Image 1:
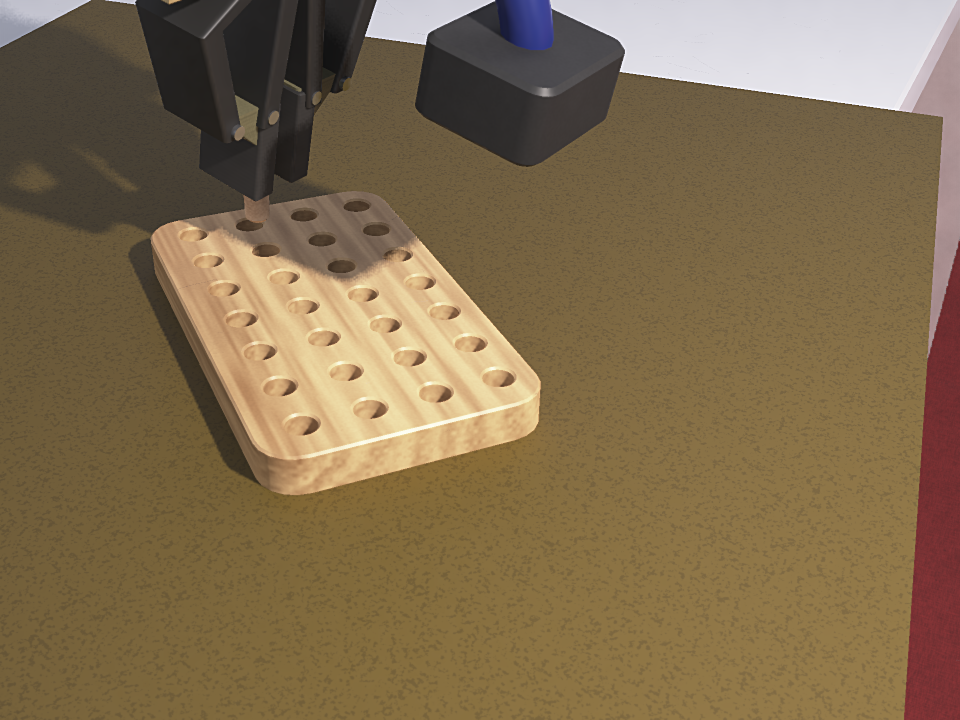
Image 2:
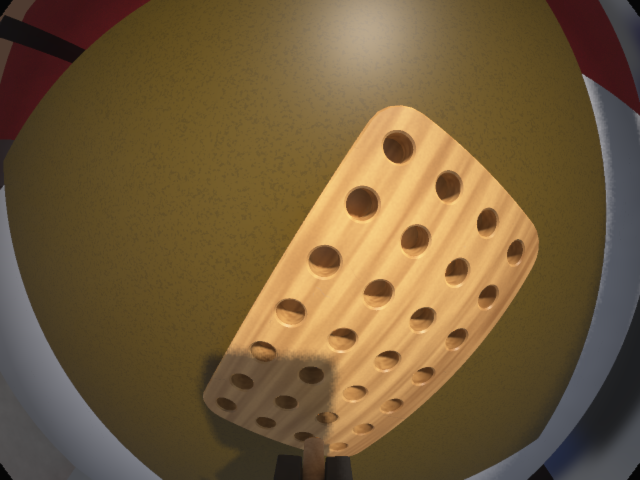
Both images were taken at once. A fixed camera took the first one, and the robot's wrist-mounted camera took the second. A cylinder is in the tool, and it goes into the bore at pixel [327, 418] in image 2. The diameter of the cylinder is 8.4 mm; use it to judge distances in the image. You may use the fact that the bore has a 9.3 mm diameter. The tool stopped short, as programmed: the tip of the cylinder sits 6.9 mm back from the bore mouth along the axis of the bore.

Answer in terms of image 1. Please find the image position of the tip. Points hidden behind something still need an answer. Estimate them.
(258, 218)

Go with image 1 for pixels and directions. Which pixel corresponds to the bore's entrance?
(265, 249)

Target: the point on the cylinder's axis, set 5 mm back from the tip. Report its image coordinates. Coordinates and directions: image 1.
(257, 205)

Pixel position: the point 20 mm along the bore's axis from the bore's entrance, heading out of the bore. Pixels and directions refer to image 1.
(261, 195)

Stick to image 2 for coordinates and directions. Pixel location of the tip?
(314, 440)

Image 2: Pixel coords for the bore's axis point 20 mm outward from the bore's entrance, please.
(328, 457)

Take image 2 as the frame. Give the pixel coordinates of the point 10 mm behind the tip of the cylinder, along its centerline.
(313, 458)

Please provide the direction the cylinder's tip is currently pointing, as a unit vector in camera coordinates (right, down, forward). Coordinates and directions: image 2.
[0.00, -0.20, 0.98]

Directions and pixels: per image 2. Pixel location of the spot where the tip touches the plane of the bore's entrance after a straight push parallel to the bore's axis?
(314, 428)

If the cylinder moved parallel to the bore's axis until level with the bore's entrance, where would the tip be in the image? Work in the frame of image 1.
(259, 236)

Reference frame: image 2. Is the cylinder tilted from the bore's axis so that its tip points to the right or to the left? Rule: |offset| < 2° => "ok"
ok

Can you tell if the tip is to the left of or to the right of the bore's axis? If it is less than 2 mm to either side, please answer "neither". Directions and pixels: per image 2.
Left

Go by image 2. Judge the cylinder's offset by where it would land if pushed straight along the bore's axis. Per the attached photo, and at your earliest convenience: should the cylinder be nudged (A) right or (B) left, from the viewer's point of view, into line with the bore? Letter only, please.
A

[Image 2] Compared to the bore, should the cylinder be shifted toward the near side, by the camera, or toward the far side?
Toward the near side, 8 mm.

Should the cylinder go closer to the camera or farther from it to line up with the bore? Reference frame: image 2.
Closer
